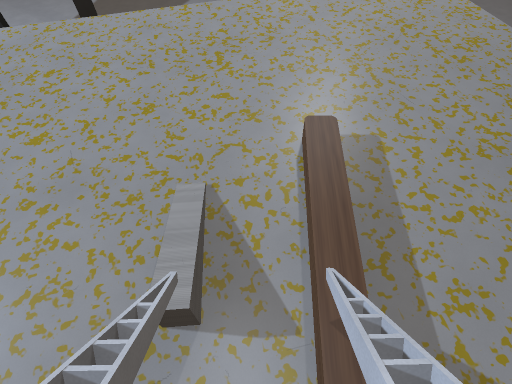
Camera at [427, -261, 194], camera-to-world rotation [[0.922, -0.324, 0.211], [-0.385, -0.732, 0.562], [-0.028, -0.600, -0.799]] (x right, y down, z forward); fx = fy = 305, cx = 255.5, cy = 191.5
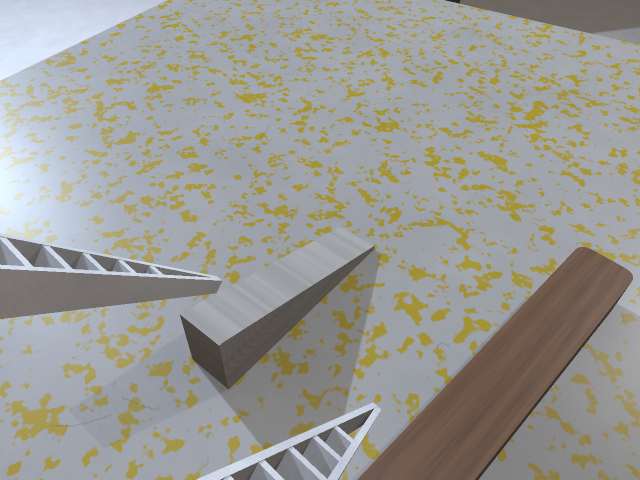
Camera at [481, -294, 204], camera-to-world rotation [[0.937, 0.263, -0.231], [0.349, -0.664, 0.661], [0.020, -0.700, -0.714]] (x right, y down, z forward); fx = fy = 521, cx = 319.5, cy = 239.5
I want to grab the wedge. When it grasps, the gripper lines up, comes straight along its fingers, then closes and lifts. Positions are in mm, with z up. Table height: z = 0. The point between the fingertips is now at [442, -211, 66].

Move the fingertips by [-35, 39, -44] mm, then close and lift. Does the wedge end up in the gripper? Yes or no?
Yes

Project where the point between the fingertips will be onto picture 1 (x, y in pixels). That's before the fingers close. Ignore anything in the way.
[176, 267]
